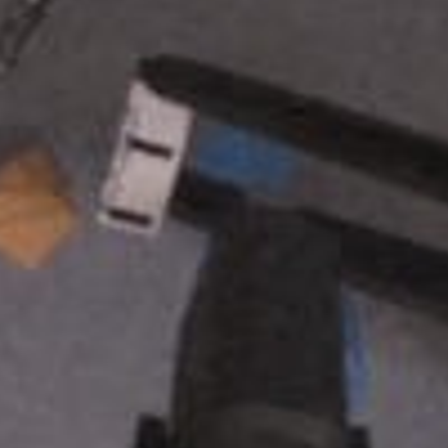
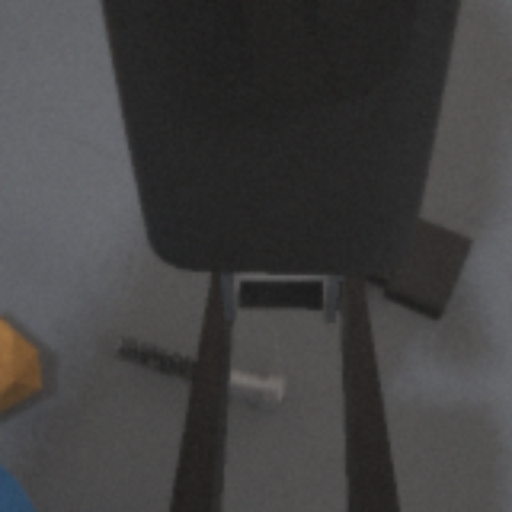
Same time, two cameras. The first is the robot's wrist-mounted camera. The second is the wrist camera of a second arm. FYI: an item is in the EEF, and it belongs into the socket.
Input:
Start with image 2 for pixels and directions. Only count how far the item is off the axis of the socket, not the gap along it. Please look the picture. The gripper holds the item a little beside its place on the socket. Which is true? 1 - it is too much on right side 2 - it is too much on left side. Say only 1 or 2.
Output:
2
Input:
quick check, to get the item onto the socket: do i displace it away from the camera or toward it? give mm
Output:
away from the camera, 19 mm
